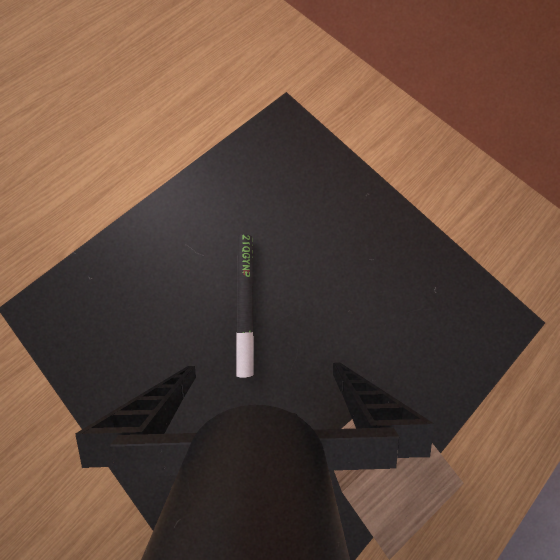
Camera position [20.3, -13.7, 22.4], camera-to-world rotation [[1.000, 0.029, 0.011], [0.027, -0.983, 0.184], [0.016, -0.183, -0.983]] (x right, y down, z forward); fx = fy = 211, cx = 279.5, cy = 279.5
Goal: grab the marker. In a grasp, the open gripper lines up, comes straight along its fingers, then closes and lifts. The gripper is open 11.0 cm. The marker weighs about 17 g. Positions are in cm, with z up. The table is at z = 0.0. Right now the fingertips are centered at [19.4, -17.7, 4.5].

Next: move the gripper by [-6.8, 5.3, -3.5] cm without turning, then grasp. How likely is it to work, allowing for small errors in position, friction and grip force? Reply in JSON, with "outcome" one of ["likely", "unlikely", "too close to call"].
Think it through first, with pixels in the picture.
Open fingertips: [146, 305] and [255, 303]
Their height above the table: 0.9 cm
Way in: clear.
The fingers overlap it by 0.9 cm from their tips.
Width at the pads: 1.6 cm
Once gripped, the pads press on it about 15° from head-on.
Weight: about 17 g
Center of mass: [244, 302]
The pads can hold that.
Answer: {"outcome": "likely"}

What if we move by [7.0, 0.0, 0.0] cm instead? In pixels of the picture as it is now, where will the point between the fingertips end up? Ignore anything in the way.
[351, 372]

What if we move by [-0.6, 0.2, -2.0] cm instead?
[258, 362]
